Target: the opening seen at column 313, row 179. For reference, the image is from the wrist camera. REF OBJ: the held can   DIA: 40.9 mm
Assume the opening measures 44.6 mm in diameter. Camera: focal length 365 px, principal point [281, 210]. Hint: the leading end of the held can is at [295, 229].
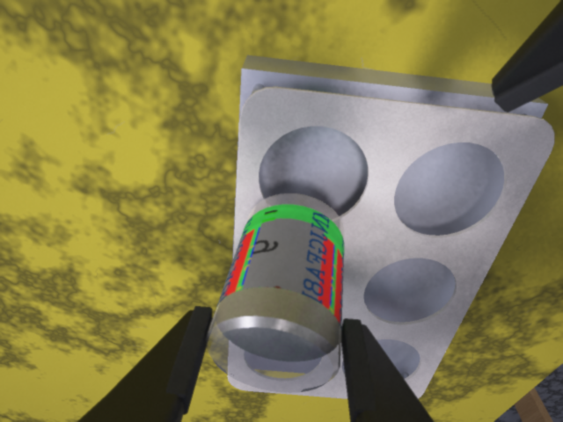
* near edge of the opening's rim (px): [310, 126]
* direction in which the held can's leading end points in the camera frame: [0.15, -0.63, 0.76]
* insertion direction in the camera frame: [0.02, -0.52, 0.85]
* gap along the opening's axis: 6 mm
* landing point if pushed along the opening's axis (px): [295, 221]
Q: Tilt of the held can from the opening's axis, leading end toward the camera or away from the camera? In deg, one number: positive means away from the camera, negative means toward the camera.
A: -7
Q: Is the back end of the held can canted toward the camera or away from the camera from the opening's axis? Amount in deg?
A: 7° away
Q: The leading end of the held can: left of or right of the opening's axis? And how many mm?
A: 9 mm left
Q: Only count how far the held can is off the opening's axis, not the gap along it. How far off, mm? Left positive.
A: 9 mm
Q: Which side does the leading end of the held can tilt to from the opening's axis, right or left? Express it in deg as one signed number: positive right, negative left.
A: 9
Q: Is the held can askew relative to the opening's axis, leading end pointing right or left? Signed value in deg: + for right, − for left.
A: 9
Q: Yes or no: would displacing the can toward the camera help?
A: Yes
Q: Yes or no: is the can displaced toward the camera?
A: No
